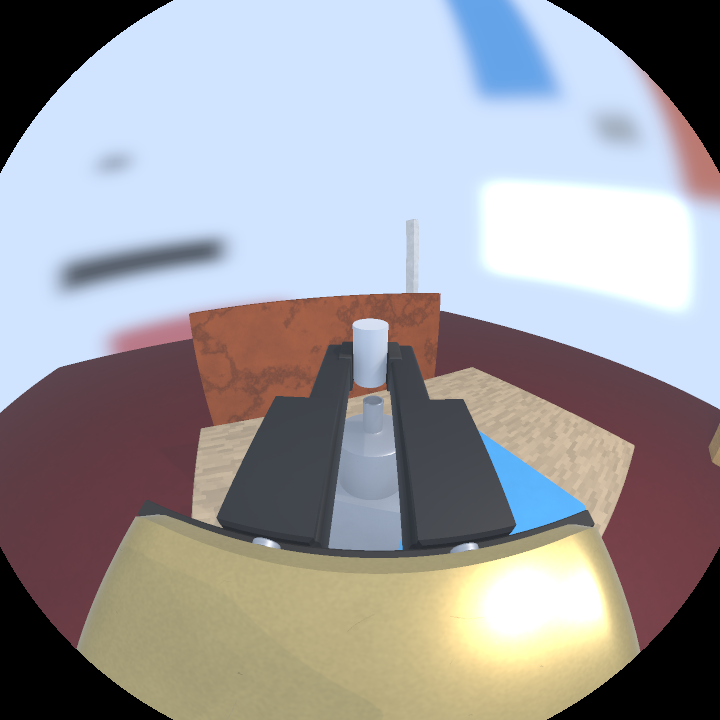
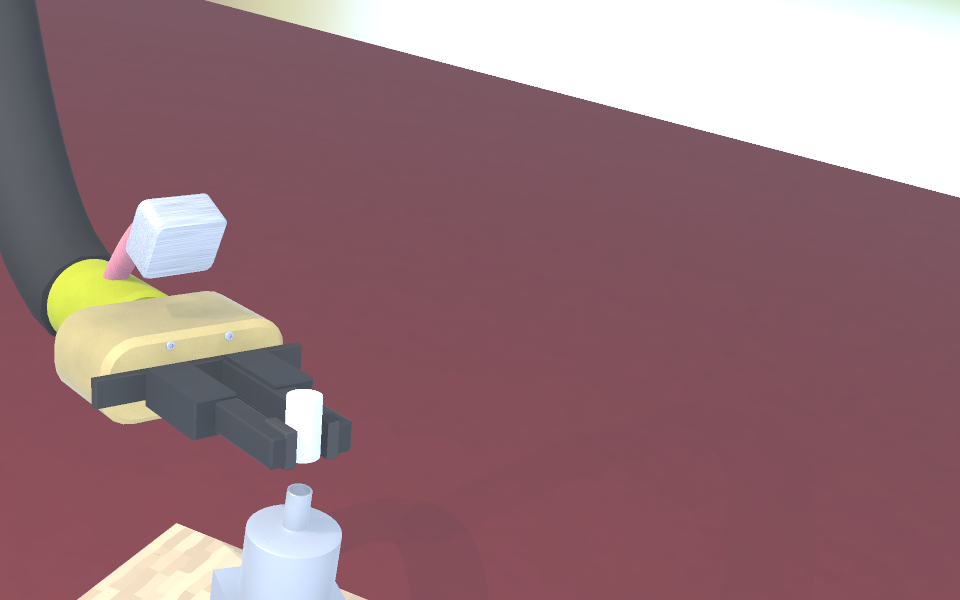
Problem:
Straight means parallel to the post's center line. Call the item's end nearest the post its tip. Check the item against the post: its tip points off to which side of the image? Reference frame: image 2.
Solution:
Right
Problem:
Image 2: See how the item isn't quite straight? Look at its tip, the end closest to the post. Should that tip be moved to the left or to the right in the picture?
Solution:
Left
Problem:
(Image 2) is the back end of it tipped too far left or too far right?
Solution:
left
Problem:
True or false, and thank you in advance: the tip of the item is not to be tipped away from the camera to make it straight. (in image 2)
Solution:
False
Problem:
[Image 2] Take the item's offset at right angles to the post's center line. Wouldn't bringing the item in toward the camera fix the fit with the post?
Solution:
Yes
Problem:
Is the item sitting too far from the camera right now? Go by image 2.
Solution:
Yes
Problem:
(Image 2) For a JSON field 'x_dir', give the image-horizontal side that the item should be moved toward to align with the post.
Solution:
right
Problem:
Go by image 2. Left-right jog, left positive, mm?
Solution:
-1.2 mm
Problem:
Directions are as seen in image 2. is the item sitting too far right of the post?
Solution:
no
